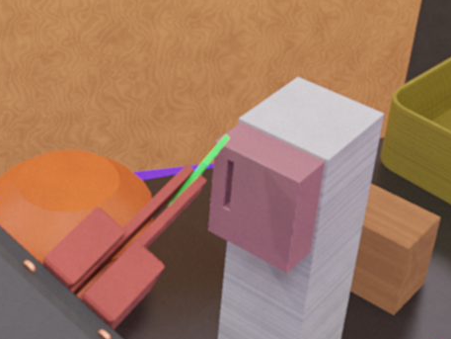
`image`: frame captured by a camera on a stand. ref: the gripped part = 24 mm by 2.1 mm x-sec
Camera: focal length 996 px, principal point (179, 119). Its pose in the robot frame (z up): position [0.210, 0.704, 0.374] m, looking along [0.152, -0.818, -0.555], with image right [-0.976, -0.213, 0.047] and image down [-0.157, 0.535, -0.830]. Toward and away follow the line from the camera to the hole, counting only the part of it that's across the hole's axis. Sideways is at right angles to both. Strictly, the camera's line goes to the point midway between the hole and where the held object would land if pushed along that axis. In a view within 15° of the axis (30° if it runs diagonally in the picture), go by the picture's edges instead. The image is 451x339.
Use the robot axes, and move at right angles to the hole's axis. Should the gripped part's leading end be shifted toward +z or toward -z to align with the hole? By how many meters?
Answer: 0.019 m -z

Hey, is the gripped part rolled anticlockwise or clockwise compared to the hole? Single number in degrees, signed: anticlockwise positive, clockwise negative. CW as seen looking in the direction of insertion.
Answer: -25

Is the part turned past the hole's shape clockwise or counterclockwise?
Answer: clockwise

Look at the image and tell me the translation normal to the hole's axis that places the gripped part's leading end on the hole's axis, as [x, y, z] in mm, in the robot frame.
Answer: [-1.9, 0.9, -19.4]

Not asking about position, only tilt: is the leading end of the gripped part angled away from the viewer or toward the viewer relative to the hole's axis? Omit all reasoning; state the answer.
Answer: Away

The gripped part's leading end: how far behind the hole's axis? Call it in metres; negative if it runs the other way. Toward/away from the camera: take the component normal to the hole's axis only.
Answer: -0.014

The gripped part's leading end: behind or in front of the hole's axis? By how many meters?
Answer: 0.014 m in front

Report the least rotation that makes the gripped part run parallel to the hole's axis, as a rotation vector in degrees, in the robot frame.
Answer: [-13, 6, -19]

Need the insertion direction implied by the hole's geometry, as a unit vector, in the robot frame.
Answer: [-0.44, -0.90, 0.00]
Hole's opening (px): (228, 185)
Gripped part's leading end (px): (211, 157)
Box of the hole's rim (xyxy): [223, 159, 233, 209]
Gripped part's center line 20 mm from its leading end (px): (196, 174)
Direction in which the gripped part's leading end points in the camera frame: [0.31, -0.29, 0.91]
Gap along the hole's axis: 0.011 m
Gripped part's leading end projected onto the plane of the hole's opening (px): (227, 145)
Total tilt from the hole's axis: 24°
